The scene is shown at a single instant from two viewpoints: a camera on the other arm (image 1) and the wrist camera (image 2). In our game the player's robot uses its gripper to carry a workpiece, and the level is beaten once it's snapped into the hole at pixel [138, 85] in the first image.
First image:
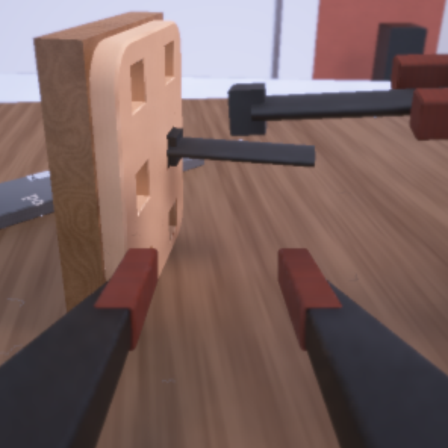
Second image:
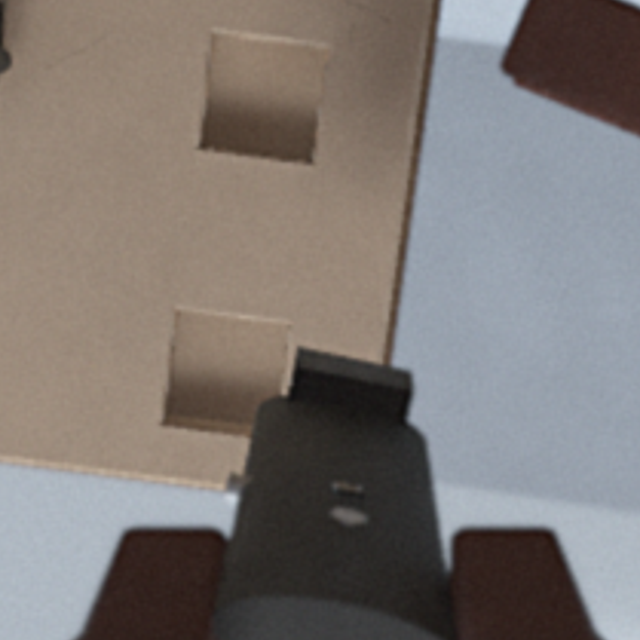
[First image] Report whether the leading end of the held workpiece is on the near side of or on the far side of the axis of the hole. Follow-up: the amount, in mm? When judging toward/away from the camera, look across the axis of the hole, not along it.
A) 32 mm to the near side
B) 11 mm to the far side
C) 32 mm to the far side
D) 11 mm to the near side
D

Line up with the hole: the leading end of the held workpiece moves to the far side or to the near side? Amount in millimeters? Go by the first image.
Far side, 11 mm

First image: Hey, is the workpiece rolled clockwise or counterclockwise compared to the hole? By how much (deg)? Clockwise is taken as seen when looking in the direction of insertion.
Clockwise, 4°
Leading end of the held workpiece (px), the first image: [231, 109]
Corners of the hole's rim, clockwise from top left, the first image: [130, 67], [144, 58], [146, 102], [132, 113]

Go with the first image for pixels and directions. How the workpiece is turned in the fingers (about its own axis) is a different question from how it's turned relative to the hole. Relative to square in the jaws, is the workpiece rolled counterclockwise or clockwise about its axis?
Clockwise
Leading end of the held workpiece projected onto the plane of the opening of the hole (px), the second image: [334, 371]
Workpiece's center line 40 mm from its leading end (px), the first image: [400, 102]
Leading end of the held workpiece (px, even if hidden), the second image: [342, 412]
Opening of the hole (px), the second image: [226, 373]
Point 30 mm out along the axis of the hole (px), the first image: [247, 91]

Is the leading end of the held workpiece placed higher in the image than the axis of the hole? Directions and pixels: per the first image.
No

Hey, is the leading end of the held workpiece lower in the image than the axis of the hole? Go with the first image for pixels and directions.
Yes

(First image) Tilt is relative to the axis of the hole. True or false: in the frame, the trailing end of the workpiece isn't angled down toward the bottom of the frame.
True

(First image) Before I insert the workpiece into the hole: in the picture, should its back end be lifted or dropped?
Dropped
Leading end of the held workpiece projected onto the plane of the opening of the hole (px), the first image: [125, 103]
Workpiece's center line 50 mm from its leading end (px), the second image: [338, 607]
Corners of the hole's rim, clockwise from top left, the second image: [176, 309], [290, 324], [275, 437], [161, 422]
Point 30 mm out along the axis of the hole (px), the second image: [214, 420]
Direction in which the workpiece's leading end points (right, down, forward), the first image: [-0.99, 0.02, 0.15]
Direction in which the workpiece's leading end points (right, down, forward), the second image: [0.01, -0.15, 0.99]

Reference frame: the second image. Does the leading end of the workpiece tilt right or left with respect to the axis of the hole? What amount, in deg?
Right, 2°

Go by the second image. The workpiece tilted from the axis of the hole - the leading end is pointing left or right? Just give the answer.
Right
